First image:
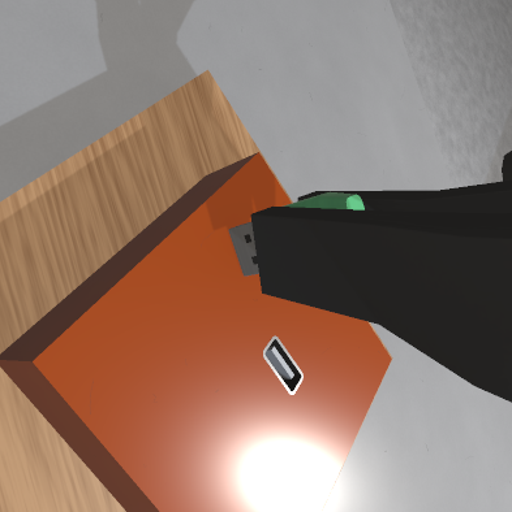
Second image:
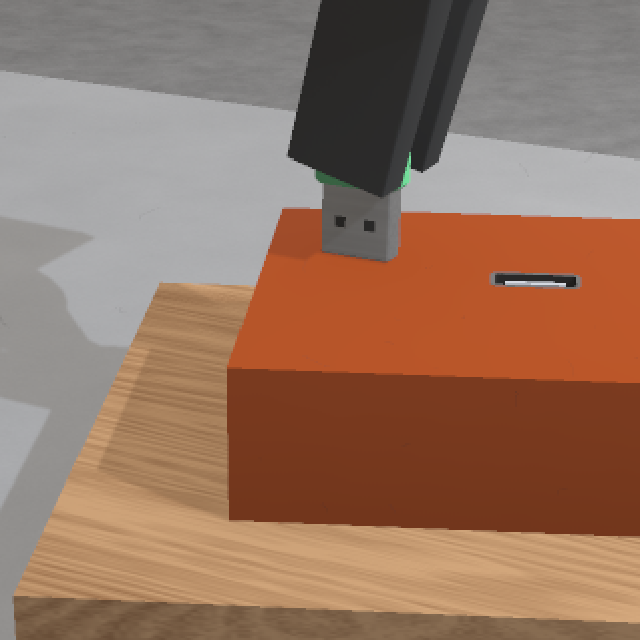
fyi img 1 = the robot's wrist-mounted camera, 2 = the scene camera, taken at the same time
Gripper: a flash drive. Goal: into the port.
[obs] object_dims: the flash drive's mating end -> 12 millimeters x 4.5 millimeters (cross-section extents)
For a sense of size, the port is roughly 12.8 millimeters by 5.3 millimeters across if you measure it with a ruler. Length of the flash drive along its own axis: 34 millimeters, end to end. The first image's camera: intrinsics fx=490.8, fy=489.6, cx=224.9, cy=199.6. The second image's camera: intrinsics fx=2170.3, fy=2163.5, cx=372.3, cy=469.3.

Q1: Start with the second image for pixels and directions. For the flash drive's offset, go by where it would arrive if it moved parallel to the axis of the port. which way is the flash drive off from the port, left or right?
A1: left

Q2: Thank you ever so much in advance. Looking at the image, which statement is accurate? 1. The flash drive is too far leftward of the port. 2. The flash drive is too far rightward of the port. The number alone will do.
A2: 1

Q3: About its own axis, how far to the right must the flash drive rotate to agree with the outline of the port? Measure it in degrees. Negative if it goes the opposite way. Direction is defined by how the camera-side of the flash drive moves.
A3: 21

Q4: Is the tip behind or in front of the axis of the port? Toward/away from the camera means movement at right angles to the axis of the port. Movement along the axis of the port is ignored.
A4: behind
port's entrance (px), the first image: (283, 365)
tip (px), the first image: (241, 250)
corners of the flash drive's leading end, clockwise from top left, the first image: (227, 229), (240, 224), (255, 271), (243, 276)
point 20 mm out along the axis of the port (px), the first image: (350, 367)
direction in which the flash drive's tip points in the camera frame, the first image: [-0.65, 0.23, 0.72]
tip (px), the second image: (360, 253)
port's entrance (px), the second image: (535, 280)
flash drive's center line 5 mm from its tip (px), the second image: (360, 224)
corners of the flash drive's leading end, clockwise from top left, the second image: (320, 252), (332, 245), (399, 255), (388, 262)
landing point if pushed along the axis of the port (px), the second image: (360, 255)
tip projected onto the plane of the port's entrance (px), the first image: (241, 250)
